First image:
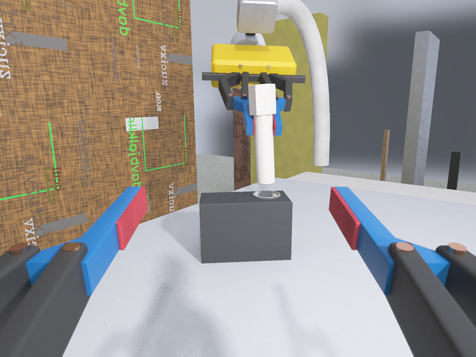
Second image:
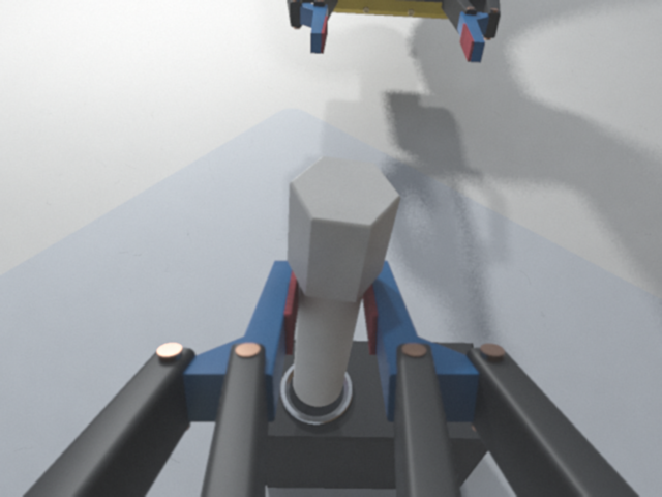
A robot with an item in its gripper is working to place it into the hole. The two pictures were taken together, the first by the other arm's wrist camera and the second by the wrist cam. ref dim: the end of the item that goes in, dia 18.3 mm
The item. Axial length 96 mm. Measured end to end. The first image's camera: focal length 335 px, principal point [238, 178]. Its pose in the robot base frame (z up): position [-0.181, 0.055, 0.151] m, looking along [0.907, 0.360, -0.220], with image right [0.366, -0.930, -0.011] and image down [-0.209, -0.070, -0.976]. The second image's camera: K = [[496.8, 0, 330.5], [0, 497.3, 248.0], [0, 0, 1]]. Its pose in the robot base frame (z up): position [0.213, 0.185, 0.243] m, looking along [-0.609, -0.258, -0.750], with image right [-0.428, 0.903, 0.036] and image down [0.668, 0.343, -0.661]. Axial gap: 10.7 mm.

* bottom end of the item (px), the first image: [265, 182]
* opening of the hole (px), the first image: [266, 193]
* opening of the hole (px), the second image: [316, 387]
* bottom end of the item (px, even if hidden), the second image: [317, 383]
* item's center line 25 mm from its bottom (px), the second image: [322, 349]
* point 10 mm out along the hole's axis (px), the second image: [317, 375]
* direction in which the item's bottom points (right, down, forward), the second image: [-0.08, 0.66, 0.74]
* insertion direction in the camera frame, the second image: [-0.04, 0.66, 0.75]
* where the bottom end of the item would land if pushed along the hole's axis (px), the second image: [317, 396]
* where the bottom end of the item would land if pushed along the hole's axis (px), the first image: [265, 192]
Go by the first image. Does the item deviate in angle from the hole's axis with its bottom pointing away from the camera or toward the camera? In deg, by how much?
1° away
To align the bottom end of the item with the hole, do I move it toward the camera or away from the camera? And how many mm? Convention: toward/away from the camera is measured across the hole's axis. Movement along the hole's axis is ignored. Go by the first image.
3 mm toward
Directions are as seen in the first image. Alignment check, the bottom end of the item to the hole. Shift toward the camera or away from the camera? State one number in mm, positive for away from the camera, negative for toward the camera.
-3
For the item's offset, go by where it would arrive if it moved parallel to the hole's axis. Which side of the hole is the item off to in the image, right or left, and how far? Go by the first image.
Left, 1 mm
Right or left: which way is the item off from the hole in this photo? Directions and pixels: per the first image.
It's off to the left.
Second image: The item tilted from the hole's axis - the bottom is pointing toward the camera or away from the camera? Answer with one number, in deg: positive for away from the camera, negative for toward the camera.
0
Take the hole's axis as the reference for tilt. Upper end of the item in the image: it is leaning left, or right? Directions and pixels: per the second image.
right
